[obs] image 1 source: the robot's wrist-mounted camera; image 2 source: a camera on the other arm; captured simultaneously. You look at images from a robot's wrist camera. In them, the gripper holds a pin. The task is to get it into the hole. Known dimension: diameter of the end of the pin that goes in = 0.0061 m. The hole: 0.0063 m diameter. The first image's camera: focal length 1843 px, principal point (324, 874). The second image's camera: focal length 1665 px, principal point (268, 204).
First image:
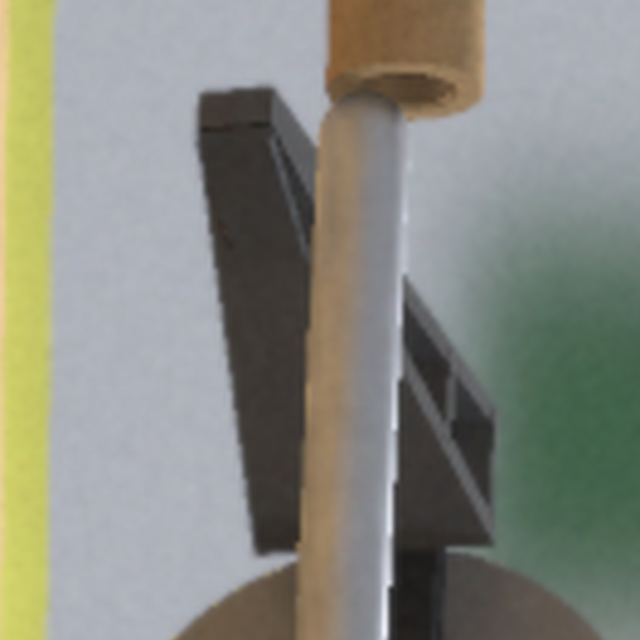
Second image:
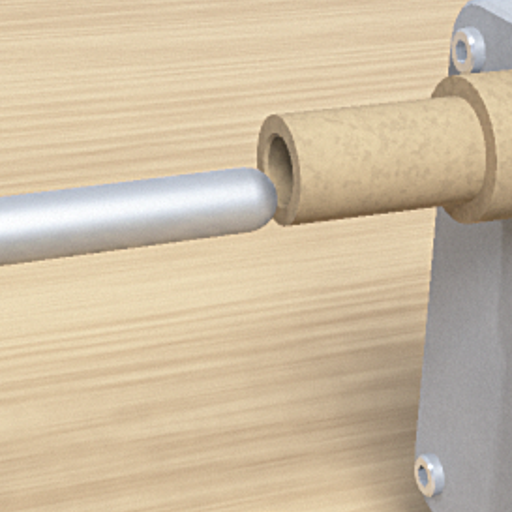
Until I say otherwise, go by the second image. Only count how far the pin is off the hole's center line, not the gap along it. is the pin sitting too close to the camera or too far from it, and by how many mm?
too far from the camera, 1 mm
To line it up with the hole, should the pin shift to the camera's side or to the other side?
the camera's side
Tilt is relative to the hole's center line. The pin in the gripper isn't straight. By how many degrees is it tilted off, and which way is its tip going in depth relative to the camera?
2°, tip toward the camera
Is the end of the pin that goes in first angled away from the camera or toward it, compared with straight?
toward
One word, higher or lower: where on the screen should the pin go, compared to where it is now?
higher
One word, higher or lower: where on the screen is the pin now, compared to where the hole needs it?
lower
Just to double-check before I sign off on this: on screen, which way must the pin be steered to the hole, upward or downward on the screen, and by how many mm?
Upward, 2 mm
